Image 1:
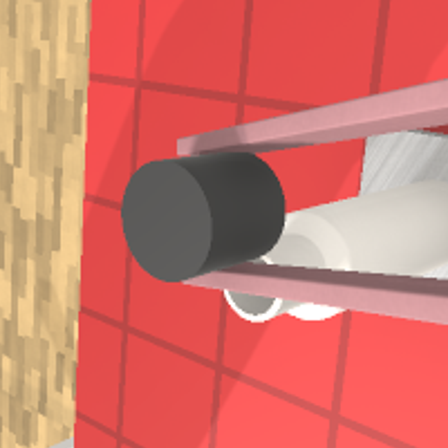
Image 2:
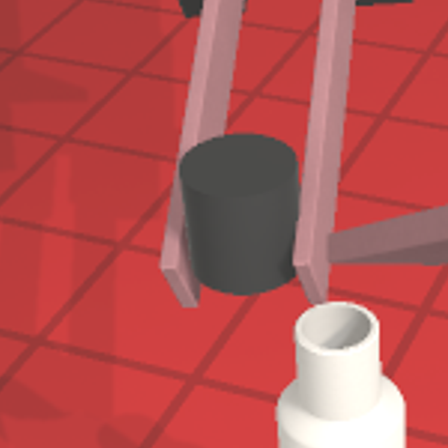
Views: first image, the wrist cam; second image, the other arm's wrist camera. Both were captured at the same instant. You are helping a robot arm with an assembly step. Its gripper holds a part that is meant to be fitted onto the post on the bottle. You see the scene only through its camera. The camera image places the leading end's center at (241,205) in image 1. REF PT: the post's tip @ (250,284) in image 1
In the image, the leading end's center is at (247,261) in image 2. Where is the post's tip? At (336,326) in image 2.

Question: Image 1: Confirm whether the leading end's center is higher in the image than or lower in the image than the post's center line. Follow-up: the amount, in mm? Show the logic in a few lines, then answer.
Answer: Leading end at (241,205), post at (250,284)
Gap along the axis ≈ 8.6 mm
Pushed straight on, it lands at (268,199)
Its miss has a component of 76.8 px up in the image
Scale that way ≈ 5.12 px/mm
Offset = 76.8 / 5.12 = 15.0 mm
Answer: higher, 15.0 mm

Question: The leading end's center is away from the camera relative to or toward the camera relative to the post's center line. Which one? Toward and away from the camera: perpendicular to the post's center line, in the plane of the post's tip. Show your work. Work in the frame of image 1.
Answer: Image 1: leading end at (241,205), post at (250,284)
Image 2: leading end at (247,261), post at (336,326)
Let g be the gap along the axis, d the offset away from image 1's camera, and s the offset downward in image 1
s ≈ -15.0 mm
In image 1 it looks -3.0 mm out along the axis: 0.63 g + 0.77 d + 0.06 s = -3.0
In image 2 it looks 12.5 mm out along the axis: 0.78 g - 0.63 d + 0.03 s = 12.5
Solving: g = 8.7 mm, d = -9.8 mm
Answer: toward
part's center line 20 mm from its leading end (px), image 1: (166,221)
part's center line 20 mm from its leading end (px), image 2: (238,167)
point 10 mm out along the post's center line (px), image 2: (334,282)
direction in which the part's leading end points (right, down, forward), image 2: [0.02, 0.76, 0.65]
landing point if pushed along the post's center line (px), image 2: (251,299)

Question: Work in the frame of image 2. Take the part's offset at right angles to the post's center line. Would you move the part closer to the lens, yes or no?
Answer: Yes

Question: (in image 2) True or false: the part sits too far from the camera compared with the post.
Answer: True

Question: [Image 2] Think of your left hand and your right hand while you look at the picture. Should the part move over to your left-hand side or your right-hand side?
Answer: It should move over to the right-hand side.

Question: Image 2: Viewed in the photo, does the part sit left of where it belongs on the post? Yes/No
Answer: Yes

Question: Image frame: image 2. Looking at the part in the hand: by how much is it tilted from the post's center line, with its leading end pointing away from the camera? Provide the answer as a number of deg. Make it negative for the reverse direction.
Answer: 0
